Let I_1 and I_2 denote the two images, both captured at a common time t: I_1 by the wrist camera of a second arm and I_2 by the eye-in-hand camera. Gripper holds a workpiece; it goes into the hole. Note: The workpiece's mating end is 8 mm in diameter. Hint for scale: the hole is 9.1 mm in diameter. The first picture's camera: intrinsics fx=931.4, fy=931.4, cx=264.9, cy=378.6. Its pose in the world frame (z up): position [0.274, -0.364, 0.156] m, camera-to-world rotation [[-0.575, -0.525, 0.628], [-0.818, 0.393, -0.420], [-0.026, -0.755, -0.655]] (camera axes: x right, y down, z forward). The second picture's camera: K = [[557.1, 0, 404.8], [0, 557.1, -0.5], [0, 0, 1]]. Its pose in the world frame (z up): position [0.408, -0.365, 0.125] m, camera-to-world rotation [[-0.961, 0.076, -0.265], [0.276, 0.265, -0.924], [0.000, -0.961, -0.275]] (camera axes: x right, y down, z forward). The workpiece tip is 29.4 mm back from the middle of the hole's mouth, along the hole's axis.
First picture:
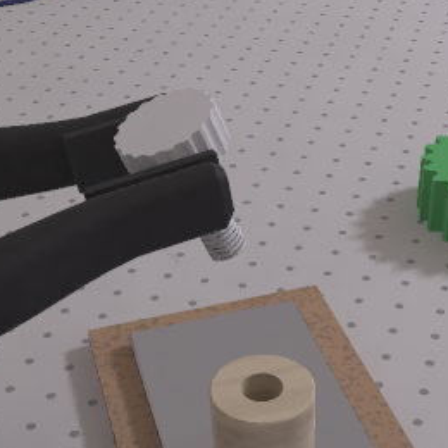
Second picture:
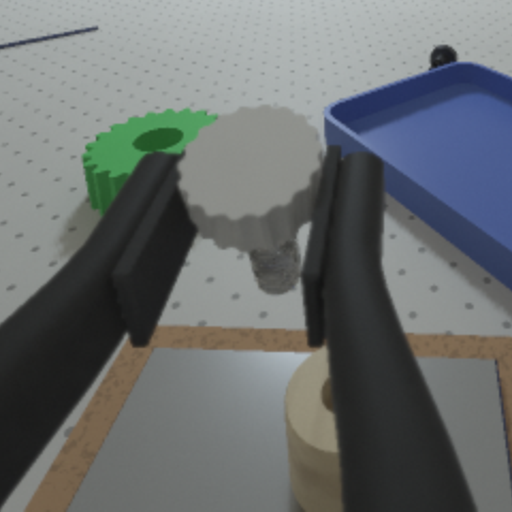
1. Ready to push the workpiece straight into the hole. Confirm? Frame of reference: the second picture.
Not yet. Swing the workpiece's back end 4° to the right and 19° further from the camera, pivoting on its leading end. Shift the workpiece 10.3 mm to the right and 0.8 mm further from the camera. Then guide it straight in.
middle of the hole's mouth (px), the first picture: [262, 387]
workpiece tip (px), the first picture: [227, 247]
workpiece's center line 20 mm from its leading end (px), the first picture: [187, 168]
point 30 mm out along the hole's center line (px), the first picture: [257, 268]
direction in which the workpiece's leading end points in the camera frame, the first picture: [0.34, 0.63, 0.70]
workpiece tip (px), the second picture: [279, 273]
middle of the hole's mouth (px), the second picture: [345, 391]
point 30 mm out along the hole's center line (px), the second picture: [340, 257]
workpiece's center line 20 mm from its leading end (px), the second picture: [262, 201]
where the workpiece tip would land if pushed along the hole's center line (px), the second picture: [289, 406]
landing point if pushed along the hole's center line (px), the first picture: [234, 362]

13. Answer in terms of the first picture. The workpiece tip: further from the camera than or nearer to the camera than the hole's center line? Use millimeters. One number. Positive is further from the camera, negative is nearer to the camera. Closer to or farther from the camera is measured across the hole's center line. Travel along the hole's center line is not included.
8.7

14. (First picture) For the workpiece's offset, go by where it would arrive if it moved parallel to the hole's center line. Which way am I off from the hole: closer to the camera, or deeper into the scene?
Deeper into the scene.

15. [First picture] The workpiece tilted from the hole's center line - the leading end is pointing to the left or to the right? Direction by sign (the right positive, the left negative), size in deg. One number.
19

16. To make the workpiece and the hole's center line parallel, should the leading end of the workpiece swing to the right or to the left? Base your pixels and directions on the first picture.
left
